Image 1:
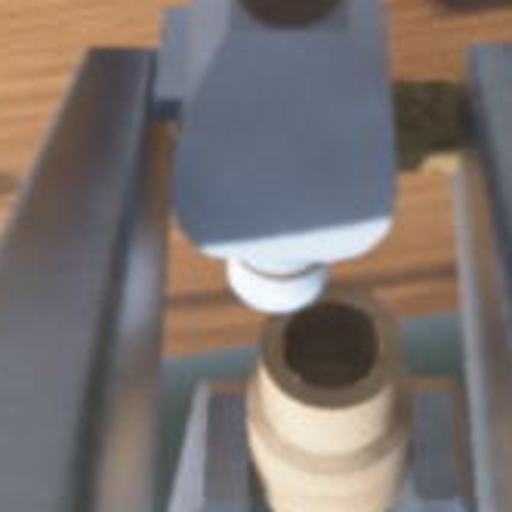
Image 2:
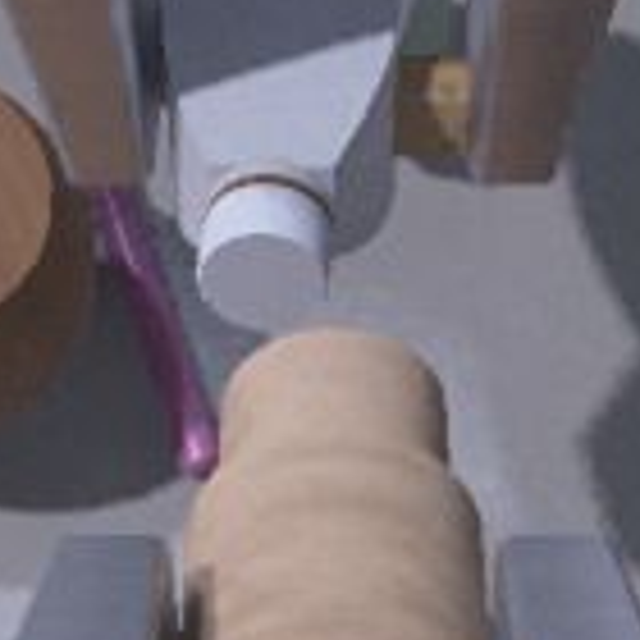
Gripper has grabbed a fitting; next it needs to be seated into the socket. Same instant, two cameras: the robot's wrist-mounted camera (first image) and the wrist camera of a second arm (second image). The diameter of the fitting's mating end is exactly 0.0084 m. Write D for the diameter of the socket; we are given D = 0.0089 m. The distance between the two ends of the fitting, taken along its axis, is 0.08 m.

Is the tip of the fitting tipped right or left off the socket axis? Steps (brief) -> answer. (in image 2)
Tip at [262, 283]
20 mm back along its center line: [283, 100]
If it were straight, that would be at [270, 99]
The difference has a component of 12.8 px right
At about 14.21 px/mm, that's 12.8 / 14.21 = 0.9 mm
Its tail end leans asin(0.9 / 20) = 3° that way, so its tip points left
Final answer: left
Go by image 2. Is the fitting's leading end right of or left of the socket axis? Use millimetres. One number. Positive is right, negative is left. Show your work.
Tip at [262, 283], socket at [334, 413]
Gap along the axis ≈ 12.0 mm
Pushed straight in, it lands at [257, 415]
Its miss has a component of 76.7 px left
Scale that way ≈ 17.09 px/mm
Offset = 76.7 / 17.09 = 4.5 mm
Final answer: -4.5
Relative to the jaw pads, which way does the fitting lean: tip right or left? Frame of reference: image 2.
left
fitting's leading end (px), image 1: [278, 269]
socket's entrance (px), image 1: [330, 343]
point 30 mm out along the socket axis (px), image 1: [332, 138]
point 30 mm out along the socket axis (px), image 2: [334, 114]
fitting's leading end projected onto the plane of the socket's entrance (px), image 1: [281, 342]
